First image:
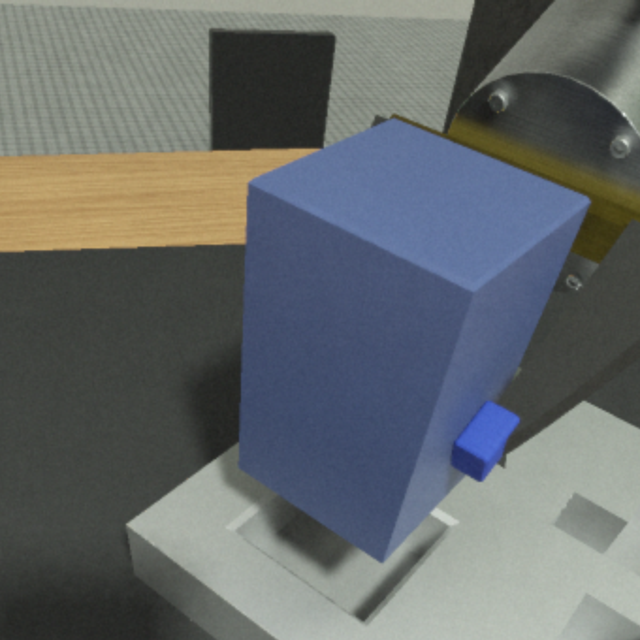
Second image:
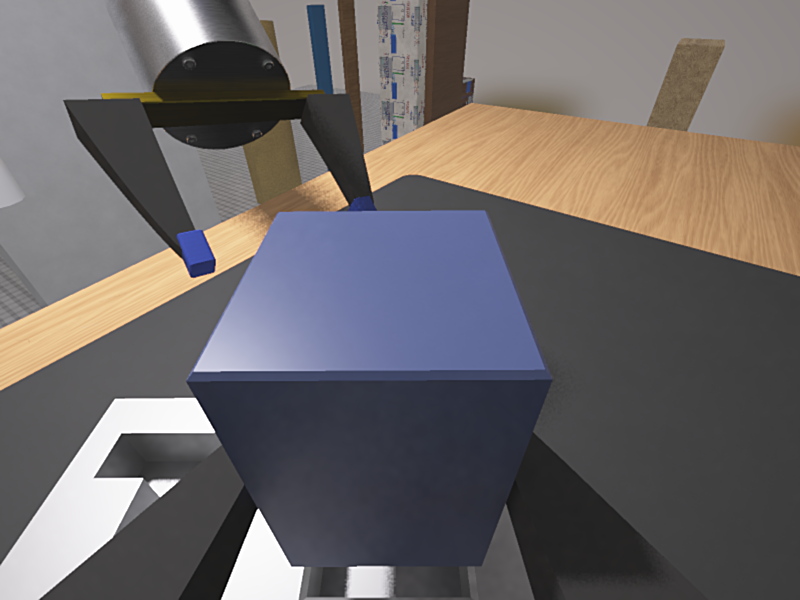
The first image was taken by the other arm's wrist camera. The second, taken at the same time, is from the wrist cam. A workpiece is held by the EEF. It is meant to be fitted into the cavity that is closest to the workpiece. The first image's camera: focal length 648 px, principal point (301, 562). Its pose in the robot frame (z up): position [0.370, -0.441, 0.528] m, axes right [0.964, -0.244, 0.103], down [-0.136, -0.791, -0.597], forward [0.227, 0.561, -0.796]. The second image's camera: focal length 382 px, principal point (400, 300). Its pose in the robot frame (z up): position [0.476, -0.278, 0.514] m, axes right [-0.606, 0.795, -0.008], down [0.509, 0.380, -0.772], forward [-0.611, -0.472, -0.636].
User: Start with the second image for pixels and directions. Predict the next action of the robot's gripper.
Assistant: It's lined up and straight, so guide it straight in.
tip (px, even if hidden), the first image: (359, 469)
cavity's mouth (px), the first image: (346, 524)
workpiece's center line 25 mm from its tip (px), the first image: (375, 401)
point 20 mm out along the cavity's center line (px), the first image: (356, 481)
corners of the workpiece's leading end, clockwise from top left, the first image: (243, 470), (342, 393), (469, 467), (380, 562)
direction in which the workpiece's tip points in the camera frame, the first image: [-0.10, 0.59, 0.80]
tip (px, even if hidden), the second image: (388, 474)
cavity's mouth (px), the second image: (390, 507)
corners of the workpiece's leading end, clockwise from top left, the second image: (324, 409), (456, 408), (476, 563), (296, 563)
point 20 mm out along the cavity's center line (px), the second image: (388, 481)
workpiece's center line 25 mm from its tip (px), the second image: (386, 430)
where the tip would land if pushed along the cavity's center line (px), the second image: (390, 508)
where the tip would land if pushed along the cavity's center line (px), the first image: (345, 523)
